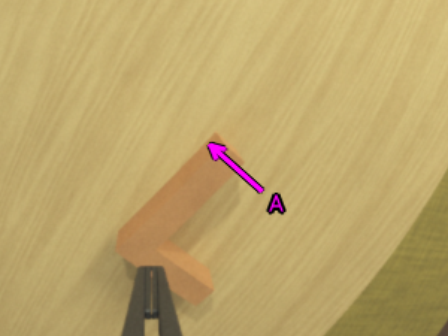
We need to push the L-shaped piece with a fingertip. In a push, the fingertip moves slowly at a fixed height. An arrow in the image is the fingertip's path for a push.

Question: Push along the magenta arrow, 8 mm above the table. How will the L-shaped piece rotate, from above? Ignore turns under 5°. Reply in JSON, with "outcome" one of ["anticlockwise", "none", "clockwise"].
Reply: {"outcome": "anticlockwise"}
